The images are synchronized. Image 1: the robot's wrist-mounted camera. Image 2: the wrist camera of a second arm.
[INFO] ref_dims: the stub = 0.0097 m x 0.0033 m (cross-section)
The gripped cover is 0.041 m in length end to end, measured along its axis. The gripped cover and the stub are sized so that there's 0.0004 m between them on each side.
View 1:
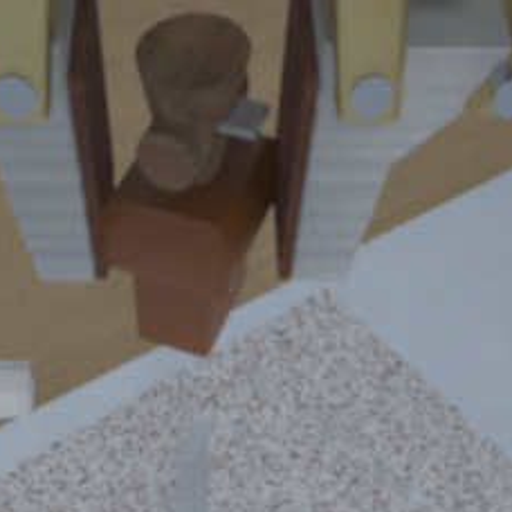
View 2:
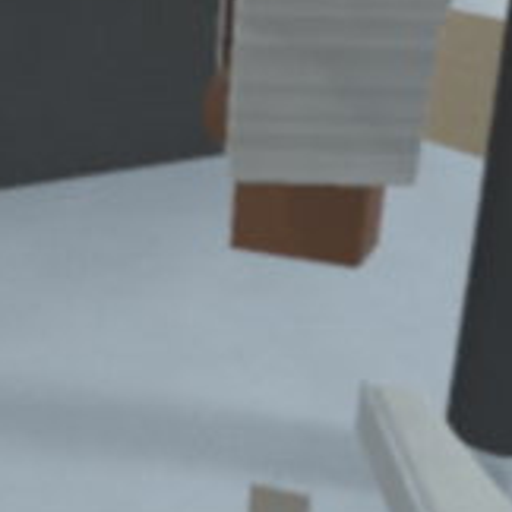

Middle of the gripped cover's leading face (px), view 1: [193, 307]
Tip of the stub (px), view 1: [193, 444]
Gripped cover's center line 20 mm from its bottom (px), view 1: [193, 204]
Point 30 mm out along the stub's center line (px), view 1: [192, 344]
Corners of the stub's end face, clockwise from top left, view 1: [194, 423], [209, 428], [191, 464], [177, 459]
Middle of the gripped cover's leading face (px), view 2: [304, 246]
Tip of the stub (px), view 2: [283, 484]
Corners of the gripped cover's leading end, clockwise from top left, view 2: [227, 249], [254, 224], [379, 243], [359, 270]
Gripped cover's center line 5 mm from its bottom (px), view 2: [307, 211]
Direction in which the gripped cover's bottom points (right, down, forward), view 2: [-0.02, 0.89, 0.46]
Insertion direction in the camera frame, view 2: [-0.01, 0.88, 0.47]
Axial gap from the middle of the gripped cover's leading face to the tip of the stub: 39 mm
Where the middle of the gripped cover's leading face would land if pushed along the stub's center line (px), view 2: [283, 484]
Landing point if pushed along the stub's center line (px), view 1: [194, 444]
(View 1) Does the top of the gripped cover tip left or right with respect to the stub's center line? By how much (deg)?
0°
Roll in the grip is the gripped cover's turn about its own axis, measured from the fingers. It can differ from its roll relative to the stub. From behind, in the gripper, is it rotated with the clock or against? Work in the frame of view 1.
with
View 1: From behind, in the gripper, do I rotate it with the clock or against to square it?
against
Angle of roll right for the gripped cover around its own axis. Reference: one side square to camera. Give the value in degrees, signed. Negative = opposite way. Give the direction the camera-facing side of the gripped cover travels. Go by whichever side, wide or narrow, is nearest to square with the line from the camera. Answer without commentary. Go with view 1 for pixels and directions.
-22
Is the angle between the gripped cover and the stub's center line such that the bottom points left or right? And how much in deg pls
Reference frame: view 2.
Left, 1°
